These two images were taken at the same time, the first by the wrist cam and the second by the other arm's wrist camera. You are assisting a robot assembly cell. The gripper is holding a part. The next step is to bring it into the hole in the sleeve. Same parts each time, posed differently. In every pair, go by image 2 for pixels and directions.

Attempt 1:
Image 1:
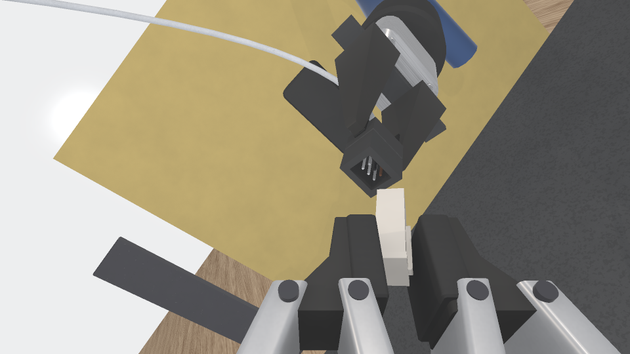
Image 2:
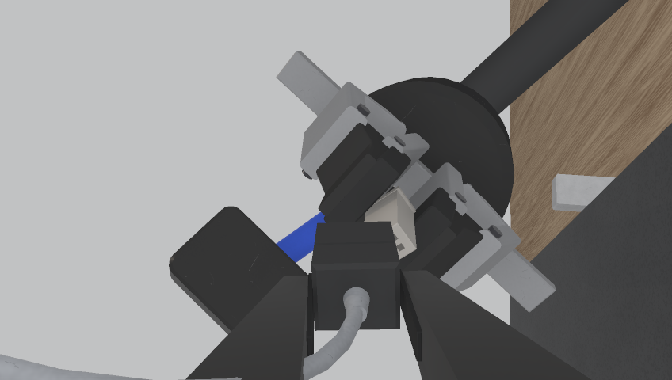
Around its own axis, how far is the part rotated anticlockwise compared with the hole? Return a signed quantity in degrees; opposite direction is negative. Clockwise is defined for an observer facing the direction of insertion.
-34.1
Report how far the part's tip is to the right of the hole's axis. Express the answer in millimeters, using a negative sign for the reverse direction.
8.2
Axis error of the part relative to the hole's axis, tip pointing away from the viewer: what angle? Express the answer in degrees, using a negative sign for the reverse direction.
0.9
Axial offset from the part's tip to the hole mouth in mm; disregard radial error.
8.8 mm

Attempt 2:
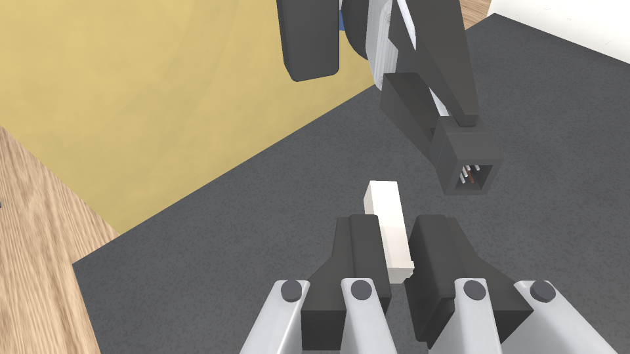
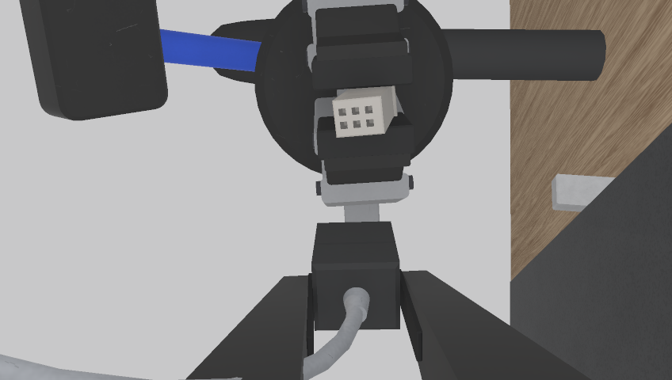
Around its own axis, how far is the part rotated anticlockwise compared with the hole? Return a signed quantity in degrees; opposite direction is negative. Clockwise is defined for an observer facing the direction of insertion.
-5.0
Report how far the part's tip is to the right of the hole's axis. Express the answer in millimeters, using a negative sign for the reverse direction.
2.7
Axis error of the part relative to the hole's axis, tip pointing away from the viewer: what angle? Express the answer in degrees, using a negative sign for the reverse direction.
-0.7
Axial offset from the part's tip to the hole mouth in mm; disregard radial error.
3.1 mm

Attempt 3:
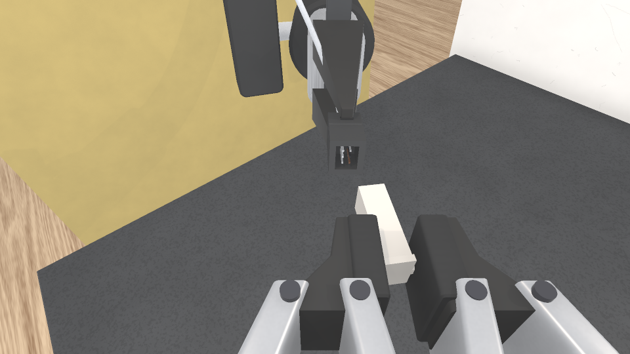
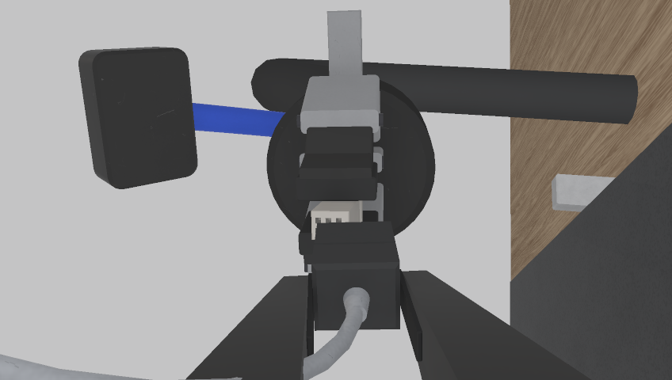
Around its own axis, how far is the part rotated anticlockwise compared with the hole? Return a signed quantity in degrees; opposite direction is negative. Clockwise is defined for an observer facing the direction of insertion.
0.0
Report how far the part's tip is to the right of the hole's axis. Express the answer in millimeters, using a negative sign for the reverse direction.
-6.5
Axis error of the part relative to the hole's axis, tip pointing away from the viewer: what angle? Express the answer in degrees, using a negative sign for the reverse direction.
-8.4
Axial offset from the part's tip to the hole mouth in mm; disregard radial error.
30.0 mm

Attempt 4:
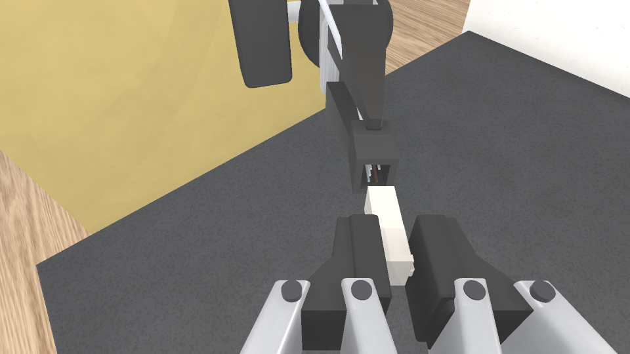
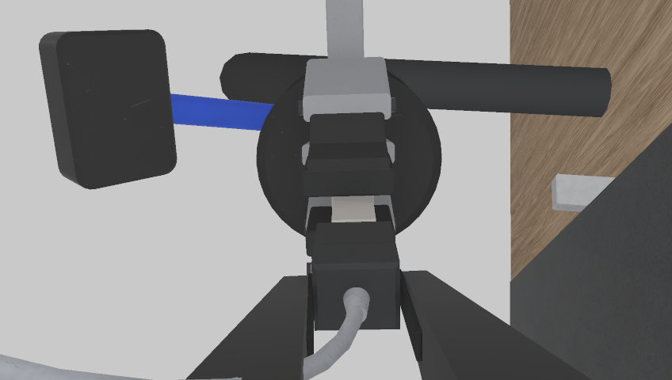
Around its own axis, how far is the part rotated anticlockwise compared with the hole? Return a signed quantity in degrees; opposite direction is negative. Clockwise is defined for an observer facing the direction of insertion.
0.0
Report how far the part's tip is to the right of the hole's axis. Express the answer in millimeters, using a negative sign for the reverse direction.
0.0
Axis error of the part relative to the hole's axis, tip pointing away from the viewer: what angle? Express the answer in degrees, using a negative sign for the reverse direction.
0.0
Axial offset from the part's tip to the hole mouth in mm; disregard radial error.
9.7 mm

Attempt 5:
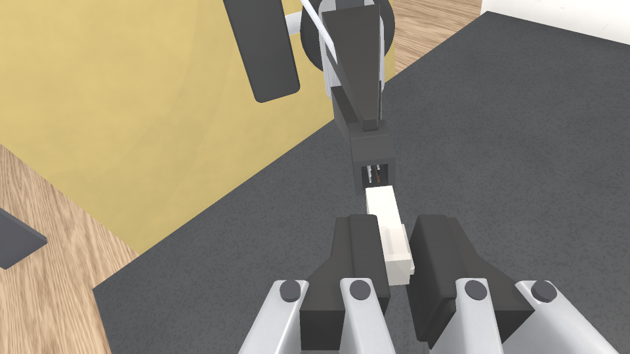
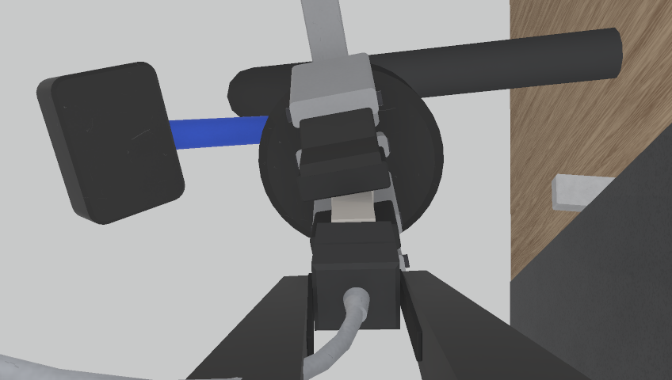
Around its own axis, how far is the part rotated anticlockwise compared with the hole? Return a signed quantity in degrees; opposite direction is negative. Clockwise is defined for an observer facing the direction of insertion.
0.0
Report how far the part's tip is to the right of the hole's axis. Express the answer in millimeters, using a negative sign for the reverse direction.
-0.1
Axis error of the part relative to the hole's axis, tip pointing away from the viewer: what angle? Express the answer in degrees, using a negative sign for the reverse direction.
-0.1
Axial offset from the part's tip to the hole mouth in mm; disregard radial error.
10.1 mm

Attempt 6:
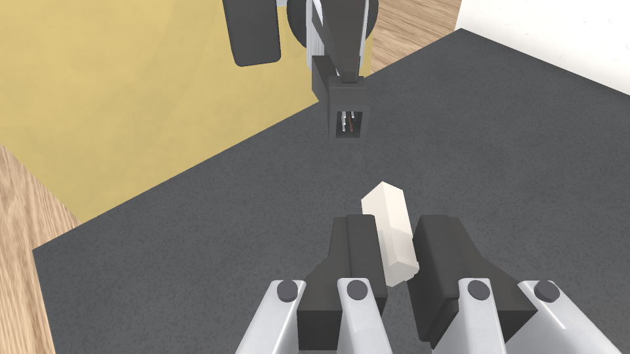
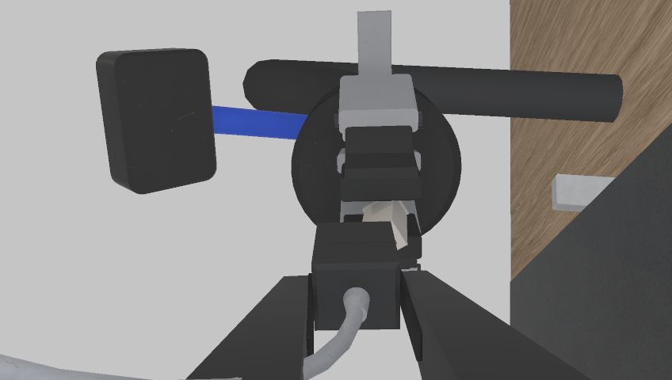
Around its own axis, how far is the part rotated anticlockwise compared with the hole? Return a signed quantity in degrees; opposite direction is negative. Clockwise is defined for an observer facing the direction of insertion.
-30.8
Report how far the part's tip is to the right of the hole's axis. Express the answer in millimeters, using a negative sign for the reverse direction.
7.5
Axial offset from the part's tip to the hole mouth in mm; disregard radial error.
28.2 mm
